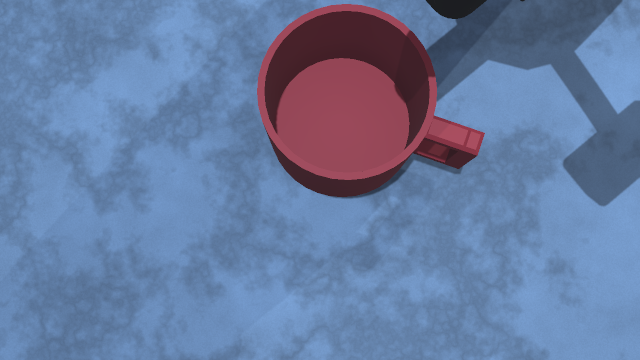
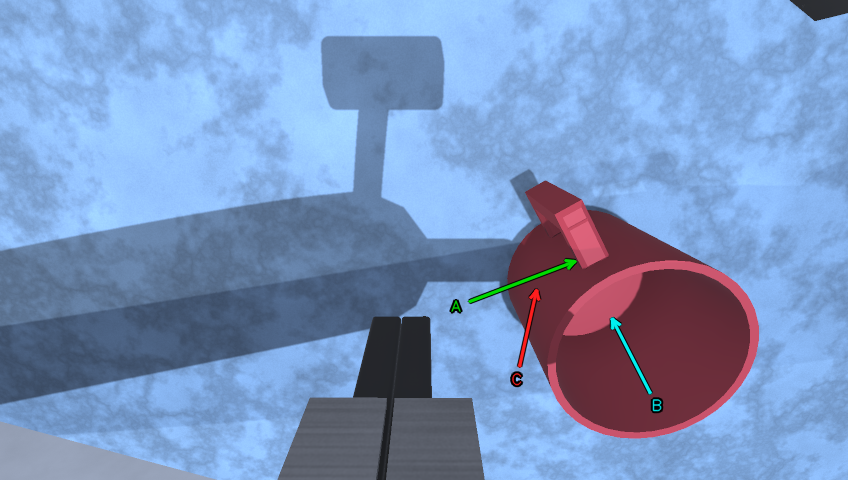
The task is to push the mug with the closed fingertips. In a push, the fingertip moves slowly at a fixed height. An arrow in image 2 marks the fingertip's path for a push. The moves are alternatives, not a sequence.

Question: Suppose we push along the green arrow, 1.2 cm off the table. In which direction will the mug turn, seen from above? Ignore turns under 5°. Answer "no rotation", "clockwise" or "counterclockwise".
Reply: clockwise

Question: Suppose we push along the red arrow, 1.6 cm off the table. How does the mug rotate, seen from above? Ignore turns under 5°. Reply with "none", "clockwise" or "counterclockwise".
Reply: clockwise
